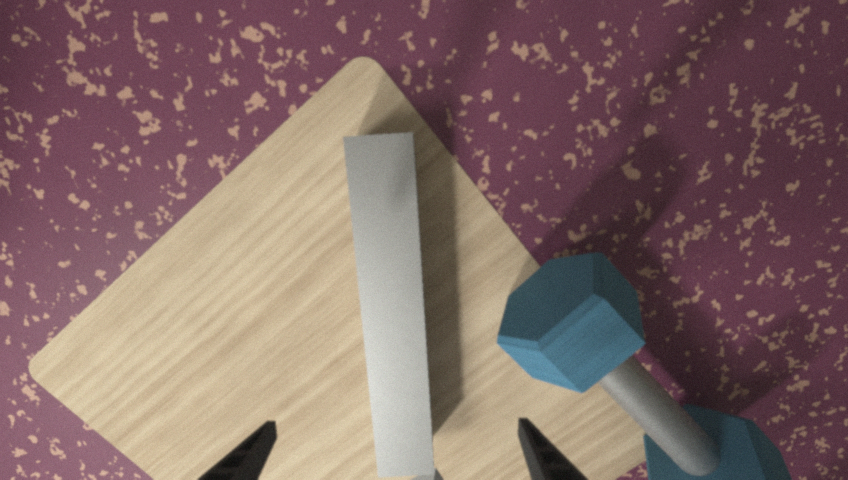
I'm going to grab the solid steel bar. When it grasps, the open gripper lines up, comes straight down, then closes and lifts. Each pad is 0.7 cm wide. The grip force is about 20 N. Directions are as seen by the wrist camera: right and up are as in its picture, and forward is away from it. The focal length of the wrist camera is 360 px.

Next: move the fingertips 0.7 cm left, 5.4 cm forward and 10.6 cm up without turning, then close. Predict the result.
It swings in the fingers, since they grip too far from its center of mass.
